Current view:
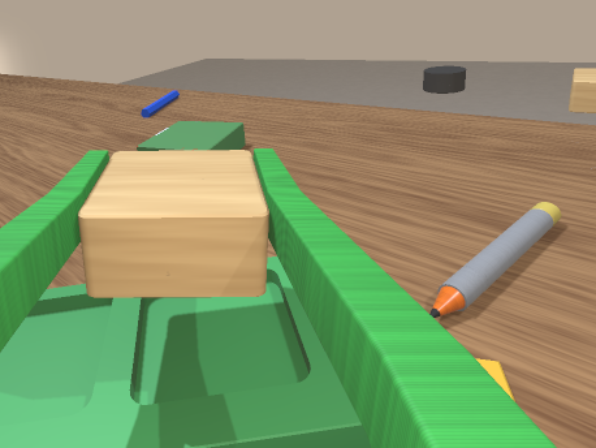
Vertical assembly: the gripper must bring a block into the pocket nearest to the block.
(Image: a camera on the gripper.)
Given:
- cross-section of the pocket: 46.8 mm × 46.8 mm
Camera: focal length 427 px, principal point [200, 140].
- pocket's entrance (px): [214, 324]
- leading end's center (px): [180, 248]
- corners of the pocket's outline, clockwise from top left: [142, 285], [275, 266], [315, 380], [127, 407]
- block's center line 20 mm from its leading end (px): [178, 181]
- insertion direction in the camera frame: [0.13, 0.94, 0.32]
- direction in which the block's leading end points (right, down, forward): [0.01, 0.95, 0.31]
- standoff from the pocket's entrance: 28.0 mm
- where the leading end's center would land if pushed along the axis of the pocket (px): [194, 329]
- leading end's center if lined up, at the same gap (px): [202, 243]
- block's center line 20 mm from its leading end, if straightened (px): [169, 182]

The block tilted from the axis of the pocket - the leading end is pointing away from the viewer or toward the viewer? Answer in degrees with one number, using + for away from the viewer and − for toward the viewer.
0

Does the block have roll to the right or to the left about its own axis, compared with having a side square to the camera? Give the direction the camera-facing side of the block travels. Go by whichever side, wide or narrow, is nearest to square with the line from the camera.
left

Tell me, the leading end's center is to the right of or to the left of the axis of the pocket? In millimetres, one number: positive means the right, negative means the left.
-6.0

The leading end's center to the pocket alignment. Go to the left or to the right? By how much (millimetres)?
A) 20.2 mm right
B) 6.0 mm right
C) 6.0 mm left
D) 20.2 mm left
B

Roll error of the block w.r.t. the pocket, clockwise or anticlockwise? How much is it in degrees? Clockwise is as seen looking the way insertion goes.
clockwise, 3°

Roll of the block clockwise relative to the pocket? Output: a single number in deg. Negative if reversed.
3

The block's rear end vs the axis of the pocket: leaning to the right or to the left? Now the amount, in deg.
right, 7°
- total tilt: 7°
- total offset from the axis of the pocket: 6.0 mm
